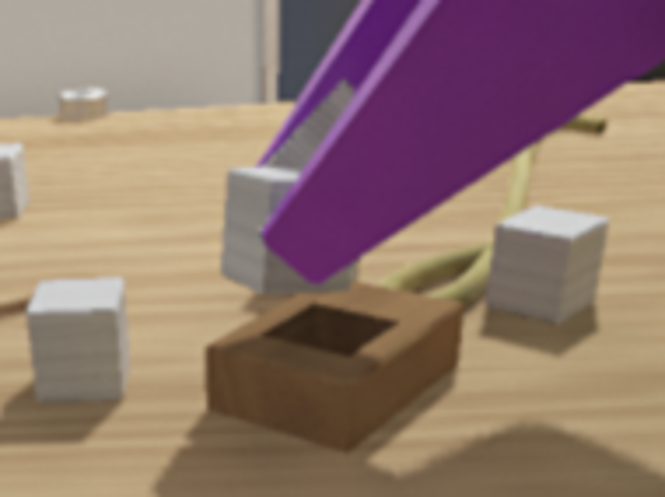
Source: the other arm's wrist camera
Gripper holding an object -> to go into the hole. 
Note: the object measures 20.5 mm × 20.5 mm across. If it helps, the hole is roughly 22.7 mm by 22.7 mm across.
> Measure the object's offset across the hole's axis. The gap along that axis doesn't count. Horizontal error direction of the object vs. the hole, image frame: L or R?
L
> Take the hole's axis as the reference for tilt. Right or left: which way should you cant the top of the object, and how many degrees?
Left, 5 degrees
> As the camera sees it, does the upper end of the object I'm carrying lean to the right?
Yes
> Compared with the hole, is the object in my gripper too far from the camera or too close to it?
It's too close to the camera.
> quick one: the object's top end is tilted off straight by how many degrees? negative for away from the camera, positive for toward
-9°
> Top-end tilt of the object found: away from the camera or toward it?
The top end is tilted 9° away from the camera.
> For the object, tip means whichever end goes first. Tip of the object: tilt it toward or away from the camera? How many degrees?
Away, 9°
